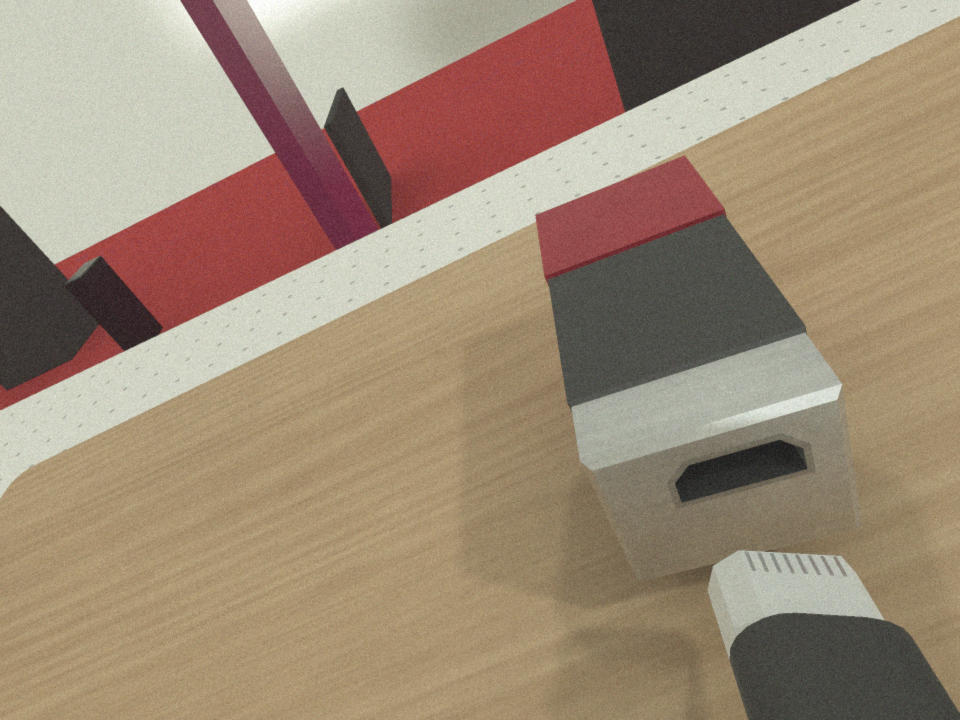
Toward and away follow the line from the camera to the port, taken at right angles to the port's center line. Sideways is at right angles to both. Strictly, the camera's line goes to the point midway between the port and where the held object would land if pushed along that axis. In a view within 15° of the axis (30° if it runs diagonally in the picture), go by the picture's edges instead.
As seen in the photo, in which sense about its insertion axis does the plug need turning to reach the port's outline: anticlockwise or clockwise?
anticlockwise
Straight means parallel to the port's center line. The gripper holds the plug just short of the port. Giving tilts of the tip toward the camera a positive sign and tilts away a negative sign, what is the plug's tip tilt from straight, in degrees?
-10.0°
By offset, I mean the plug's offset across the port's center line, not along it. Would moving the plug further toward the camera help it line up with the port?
Yes
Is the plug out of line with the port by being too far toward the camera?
No
